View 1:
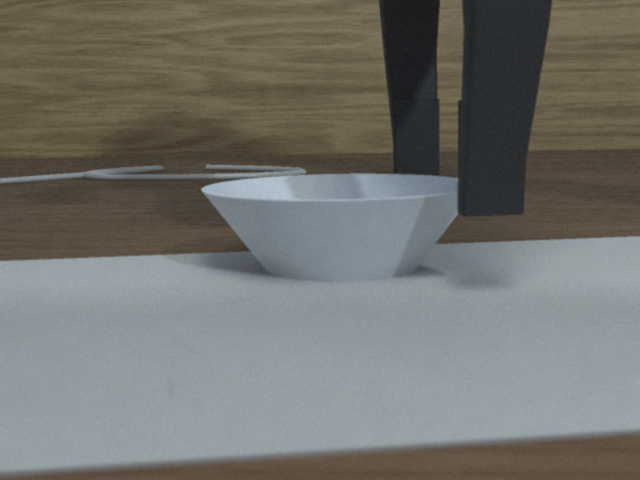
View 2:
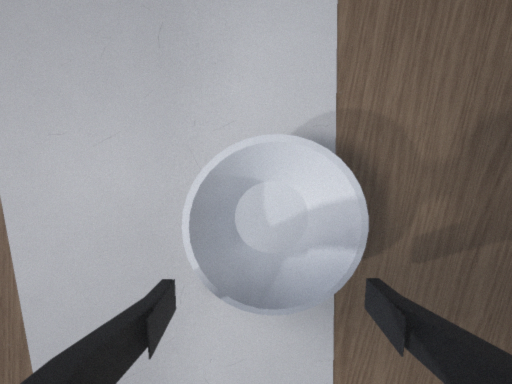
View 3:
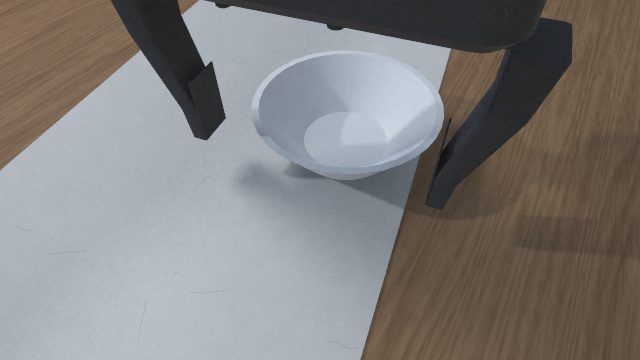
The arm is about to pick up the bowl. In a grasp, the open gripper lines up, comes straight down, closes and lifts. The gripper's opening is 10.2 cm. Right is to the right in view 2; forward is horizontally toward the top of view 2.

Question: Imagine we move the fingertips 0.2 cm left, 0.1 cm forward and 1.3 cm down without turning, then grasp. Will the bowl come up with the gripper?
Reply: No.

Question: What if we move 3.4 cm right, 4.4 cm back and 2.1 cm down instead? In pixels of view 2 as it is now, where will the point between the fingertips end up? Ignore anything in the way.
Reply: (318, 336)

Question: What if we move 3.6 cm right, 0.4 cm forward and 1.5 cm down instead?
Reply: (327, 272)

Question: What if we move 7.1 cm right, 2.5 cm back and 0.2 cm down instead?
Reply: (395, 332)

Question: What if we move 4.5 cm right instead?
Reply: (354, 292)

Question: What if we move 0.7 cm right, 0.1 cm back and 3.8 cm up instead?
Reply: (296, 355)
